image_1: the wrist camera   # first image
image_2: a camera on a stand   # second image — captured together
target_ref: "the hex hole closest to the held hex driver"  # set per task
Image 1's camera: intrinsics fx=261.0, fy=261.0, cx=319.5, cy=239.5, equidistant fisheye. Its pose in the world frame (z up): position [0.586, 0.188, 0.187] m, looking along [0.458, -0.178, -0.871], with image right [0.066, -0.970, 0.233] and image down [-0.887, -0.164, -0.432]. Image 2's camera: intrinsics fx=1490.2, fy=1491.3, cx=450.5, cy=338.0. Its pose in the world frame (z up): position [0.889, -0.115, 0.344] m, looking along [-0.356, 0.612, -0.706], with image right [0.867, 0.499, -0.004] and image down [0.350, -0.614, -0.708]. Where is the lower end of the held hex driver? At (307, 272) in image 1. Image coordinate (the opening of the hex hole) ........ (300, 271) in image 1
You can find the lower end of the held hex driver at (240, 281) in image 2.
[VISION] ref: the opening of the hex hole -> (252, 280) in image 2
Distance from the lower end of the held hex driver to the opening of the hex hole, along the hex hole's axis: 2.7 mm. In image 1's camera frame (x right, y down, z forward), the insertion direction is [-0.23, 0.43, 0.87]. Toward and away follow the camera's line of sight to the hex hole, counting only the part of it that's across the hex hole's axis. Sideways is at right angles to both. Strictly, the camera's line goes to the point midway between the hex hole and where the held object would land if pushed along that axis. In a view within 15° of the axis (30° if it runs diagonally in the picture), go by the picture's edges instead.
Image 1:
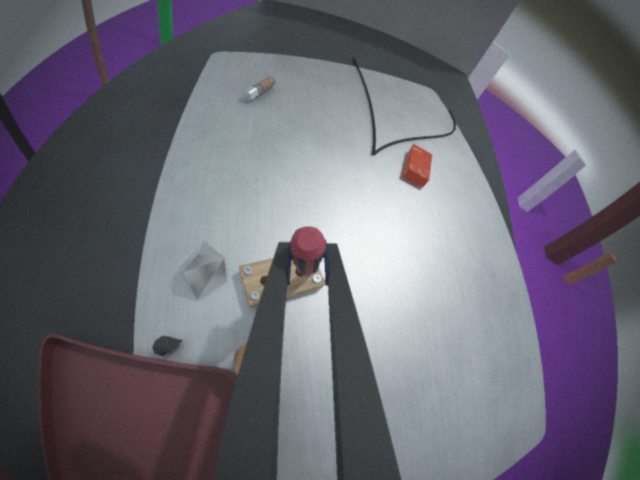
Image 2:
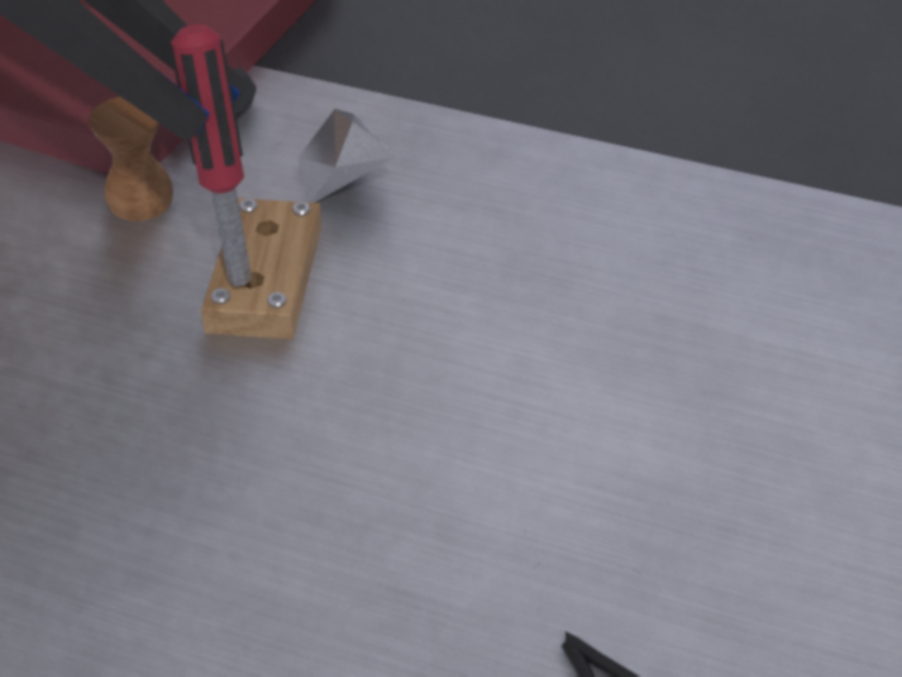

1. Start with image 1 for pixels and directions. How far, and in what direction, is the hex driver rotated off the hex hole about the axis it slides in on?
19.1 degrees clockwise
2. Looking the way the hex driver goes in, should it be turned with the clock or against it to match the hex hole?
Against it
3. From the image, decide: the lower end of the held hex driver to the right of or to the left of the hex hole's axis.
right
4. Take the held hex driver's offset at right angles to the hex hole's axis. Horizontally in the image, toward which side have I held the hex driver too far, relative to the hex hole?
The right.
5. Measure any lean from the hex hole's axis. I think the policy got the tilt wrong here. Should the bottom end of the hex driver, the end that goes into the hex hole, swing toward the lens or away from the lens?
toward
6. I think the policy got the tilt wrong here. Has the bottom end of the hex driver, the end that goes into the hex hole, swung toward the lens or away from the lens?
away
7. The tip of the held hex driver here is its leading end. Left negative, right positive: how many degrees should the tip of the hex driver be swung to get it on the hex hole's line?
-4.7°
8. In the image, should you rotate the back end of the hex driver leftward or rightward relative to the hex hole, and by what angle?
Rightward, 4.7°
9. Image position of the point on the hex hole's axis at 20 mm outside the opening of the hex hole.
(305, 261)
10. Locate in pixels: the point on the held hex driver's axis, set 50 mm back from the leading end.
(307, 258)
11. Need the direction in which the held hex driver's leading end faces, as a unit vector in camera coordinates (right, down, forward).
[-0.05, 0.27, 0.96]
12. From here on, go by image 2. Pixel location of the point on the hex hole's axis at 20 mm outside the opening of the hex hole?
(246, 234)
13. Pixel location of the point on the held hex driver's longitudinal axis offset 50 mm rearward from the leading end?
(214, 139)
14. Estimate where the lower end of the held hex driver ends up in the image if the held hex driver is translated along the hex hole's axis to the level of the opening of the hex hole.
(241, 287)
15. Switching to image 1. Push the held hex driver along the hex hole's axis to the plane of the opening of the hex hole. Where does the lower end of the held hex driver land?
(306, 273)
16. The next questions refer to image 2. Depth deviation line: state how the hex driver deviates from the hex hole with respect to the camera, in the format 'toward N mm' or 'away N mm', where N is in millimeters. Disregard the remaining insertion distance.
toward 2.9 mm
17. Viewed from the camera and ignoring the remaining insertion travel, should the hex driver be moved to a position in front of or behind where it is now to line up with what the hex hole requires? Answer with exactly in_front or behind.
behind
